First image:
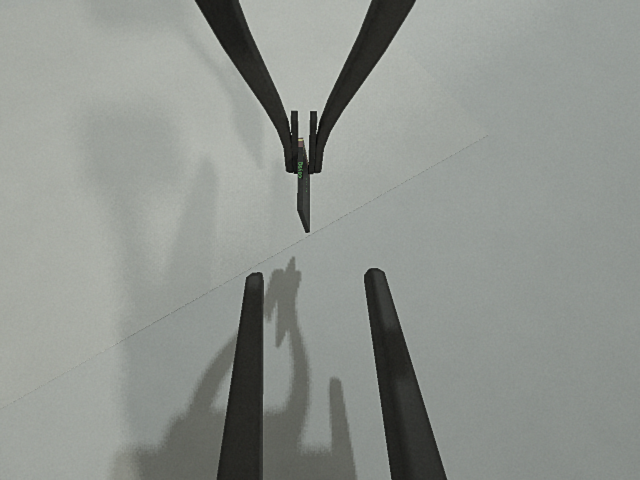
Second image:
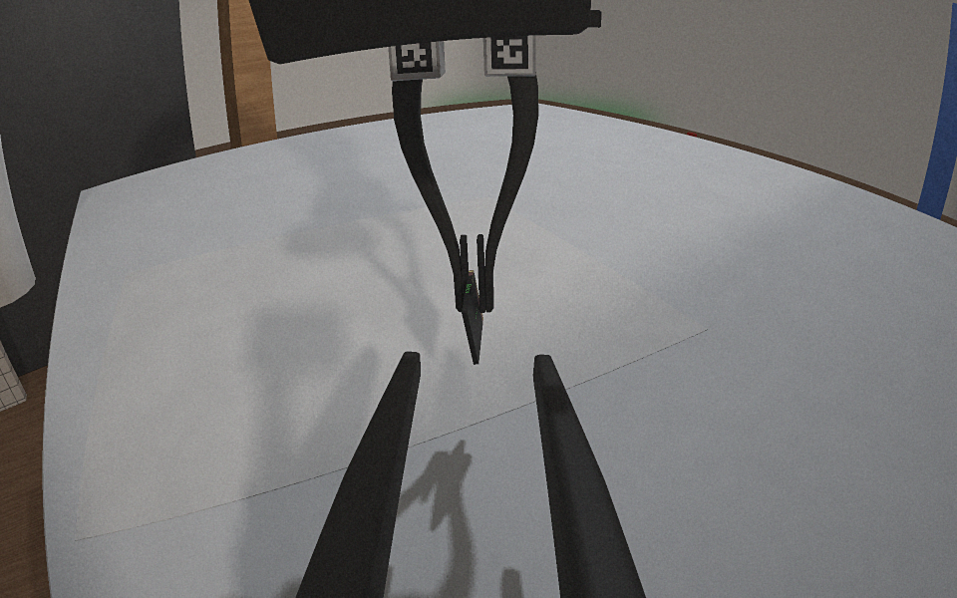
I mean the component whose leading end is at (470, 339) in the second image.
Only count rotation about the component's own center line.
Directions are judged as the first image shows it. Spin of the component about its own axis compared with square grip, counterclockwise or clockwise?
counterclockwise
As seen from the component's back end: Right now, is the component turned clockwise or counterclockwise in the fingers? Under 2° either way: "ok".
clockwise
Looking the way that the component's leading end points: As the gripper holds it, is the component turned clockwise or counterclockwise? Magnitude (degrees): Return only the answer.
clockwise, 8°
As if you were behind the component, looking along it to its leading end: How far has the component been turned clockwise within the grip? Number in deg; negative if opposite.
8
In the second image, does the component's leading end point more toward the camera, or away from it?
toward
